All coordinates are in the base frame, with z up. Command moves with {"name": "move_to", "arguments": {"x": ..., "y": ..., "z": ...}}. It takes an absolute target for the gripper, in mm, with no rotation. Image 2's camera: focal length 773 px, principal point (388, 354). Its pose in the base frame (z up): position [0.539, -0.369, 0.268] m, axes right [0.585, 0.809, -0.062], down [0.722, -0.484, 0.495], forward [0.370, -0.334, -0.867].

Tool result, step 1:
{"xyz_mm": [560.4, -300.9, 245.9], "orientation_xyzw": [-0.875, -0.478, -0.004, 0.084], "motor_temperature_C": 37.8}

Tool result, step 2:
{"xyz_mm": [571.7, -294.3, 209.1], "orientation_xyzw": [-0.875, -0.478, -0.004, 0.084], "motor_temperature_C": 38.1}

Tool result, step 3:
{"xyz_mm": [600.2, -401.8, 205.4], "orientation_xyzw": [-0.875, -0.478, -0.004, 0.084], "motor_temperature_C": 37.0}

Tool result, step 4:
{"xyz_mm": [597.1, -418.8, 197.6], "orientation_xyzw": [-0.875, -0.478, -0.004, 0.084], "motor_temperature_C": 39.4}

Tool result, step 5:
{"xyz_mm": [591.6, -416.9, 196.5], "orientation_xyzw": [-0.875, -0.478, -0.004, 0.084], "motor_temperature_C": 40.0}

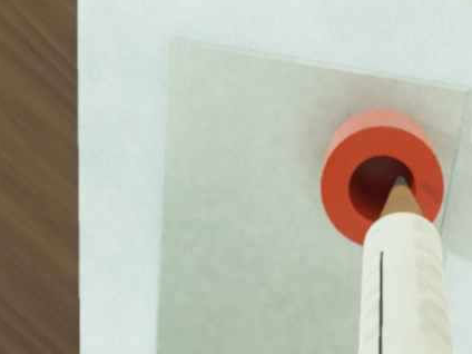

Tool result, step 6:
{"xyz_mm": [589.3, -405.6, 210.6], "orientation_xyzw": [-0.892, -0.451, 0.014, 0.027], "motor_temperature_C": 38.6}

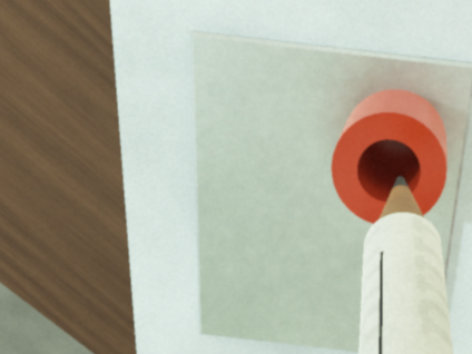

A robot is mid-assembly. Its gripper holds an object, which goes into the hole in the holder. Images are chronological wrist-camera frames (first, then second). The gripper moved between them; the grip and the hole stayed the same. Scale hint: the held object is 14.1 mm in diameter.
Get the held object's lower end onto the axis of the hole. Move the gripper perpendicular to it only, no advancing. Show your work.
Now at [589.3, -405.6, 210.6]
Move by [0.7, -4.9, 0.0]
x: 589.3 + 0.7 = 590.0
y: -405.6 - 4.9 = -410.5
z: 210.6 + 0.0 = 210.6
So: {"name": "move_to", "arguments": {"x": 590.0, "y": -410.5, "z": 210.6}}

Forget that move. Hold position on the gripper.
{"name": "move_to", "arguments": {"x": 589.3, "y": -405.6, "z": 210.6}}
